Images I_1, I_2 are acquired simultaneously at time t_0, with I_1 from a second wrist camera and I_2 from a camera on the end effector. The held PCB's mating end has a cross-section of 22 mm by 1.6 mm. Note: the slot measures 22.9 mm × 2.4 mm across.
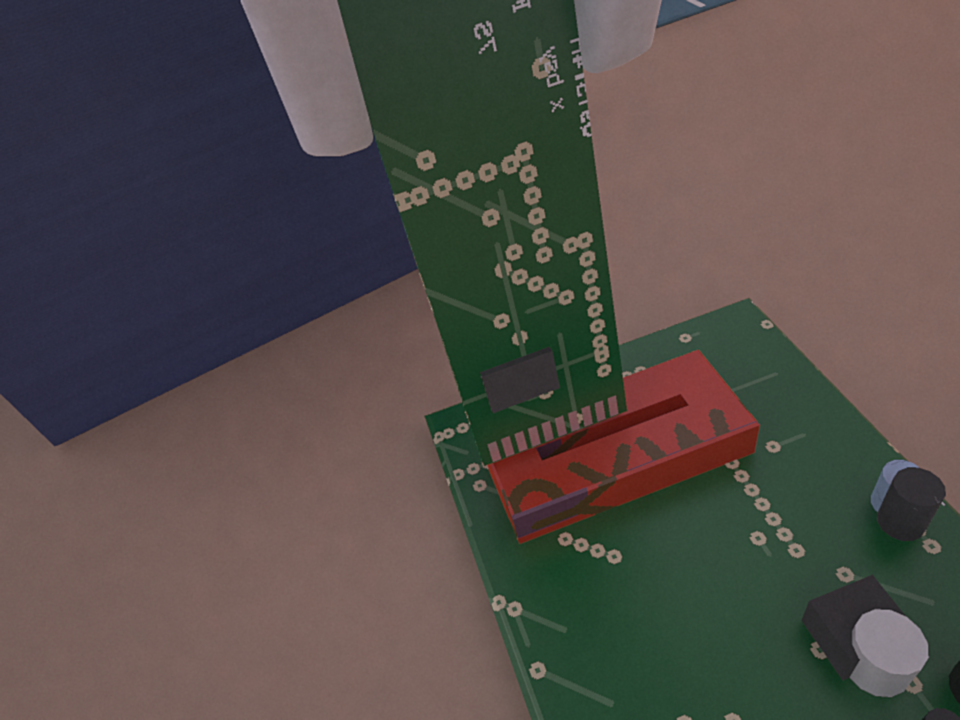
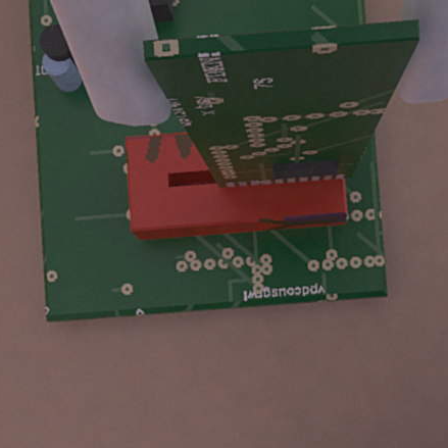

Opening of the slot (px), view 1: (612, 426)
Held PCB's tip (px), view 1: (554, 435)
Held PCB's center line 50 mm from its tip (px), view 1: (475, 87)
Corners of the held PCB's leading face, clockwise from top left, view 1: (481, 459), (622, 405), (627, 412), (484, 467)
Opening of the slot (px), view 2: (235, 174)
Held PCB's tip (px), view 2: (284, 178)
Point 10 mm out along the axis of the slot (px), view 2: (228, 154)
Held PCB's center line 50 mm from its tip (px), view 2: (282, 87)
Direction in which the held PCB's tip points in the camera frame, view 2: [0.00, -0.09, 1.00]
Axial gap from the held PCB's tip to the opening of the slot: 1 mm
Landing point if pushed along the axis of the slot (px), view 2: (285, 179)
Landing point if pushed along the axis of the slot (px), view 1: (555, 439)
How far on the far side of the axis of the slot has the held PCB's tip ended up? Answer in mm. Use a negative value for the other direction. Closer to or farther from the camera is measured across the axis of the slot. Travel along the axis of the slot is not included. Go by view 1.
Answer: -1
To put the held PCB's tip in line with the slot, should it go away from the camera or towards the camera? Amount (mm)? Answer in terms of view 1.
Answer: Away, 1 mm
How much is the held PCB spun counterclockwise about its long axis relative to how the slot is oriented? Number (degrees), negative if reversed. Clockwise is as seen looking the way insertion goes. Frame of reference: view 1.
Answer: 0
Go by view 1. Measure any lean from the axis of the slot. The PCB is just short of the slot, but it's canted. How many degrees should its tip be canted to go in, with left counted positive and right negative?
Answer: +3°
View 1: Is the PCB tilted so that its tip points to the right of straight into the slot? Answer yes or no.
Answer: yes
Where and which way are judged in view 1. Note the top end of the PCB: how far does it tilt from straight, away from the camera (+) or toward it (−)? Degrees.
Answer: 7°
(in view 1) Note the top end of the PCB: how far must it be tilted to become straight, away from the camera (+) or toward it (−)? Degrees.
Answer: -7°
